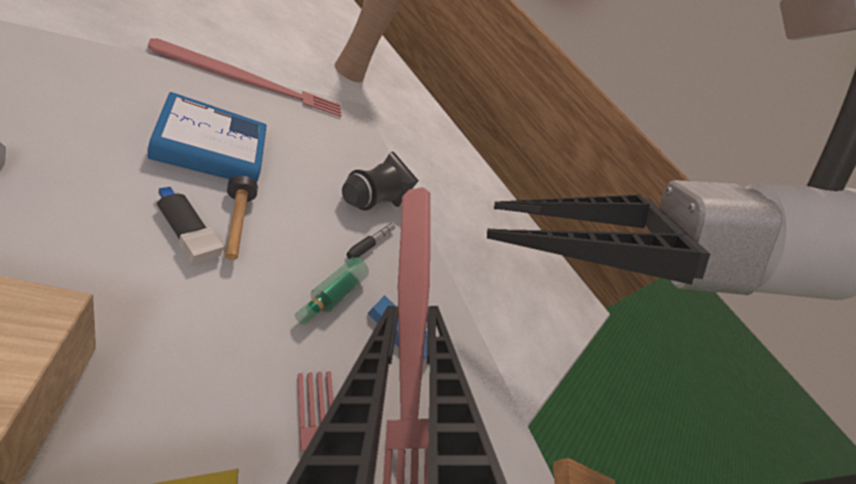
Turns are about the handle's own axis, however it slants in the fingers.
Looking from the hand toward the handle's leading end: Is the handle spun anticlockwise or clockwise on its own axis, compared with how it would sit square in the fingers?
Anticlockwise
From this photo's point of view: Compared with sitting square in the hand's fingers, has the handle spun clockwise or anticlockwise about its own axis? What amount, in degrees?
Anticlockwise, 17.2°
